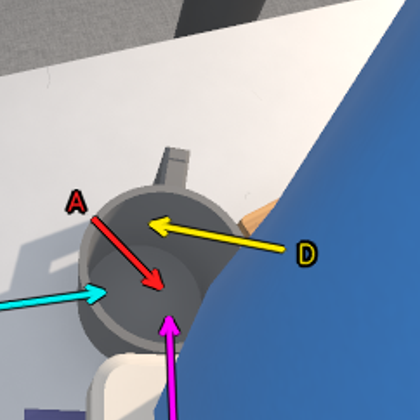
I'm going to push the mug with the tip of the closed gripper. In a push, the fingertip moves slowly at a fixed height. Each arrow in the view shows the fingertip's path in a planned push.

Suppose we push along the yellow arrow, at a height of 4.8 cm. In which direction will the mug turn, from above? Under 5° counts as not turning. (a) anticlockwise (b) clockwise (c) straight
a
